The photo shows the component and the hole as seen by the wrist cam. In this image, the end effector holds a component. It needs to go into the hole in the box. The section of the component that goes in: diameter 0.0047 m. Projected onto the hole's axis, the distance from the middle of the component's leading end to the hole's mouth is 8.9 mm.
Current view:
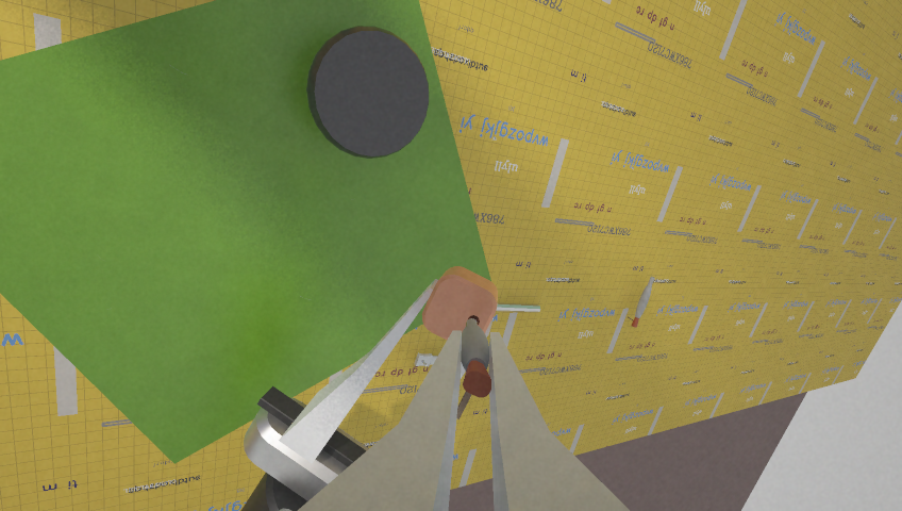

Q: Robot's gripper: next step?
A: Swing the component's tail end 4.9 degrees to the left and 5.0 degrees further from the camera, pivoting on its tip. Move the component 1 mm further from the camera. Then slide it straight in.
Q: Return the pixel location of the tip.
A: [471, 324]
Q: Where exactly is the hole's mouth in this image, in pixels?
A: [473, 321]
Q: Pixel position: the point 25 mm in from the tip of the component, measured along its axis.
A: [473, 340]
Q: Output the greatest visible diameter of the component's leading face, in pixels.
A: 12
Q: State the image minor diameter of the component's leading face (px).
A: 11
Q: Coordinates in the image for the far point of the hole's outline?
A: [471, 326]
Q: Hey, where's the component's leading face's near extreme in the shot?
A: [473, 318]
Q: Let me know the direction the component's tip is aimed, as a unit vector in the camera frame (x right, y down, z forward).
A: [0.02, -0.07, 1.00]
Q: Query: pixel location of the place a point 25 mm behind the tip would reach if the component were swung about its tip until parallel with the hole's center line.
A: [465, 344]
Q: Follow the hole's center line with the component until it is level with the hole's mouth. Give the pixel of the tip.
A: [473, 318]
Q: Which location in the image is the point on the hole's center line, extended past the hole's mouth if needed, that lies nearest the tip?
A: [471, 327]
